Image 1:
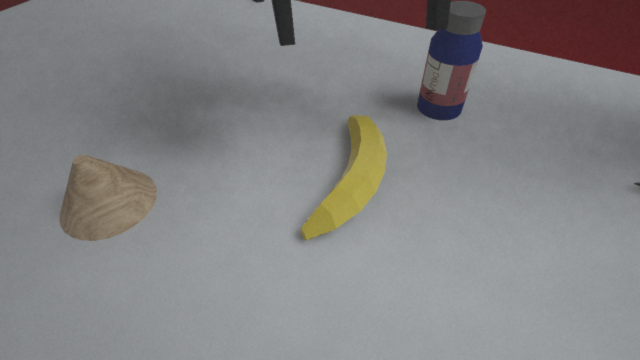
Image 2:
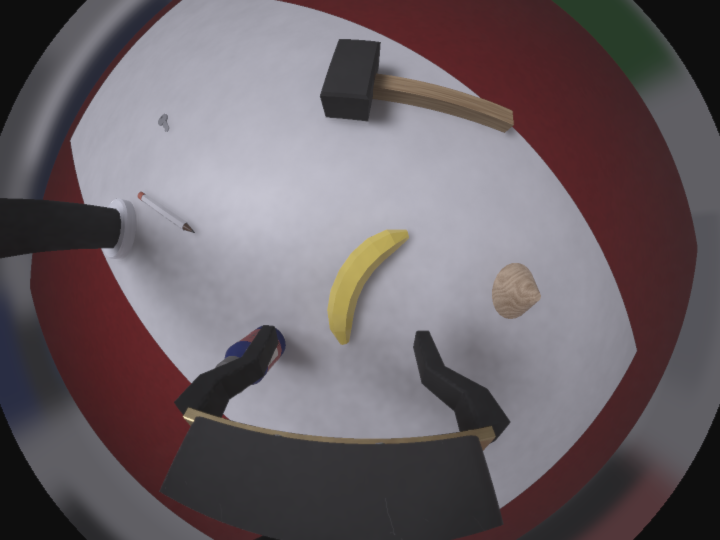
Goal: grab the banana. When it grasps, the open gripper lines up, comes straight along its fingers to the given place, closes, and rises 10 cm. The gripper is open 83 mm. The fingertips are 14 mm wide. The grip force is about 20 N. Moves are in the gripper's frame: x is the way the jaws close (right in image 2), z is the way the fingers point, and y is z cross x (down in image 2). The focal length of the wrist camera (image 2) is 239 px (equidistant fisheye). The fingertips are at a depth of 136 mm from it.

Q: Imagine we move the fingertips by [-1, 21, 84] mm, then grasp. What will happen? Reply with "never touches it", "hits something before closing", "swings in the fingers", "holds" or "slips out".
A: holds

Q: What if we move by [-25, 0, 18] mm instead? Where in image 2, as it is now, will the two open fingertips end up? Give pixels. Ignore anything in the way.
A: [252, 315] and [371, 322]

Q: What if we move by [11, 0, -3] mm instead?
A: [292, 339] and [432, 342]
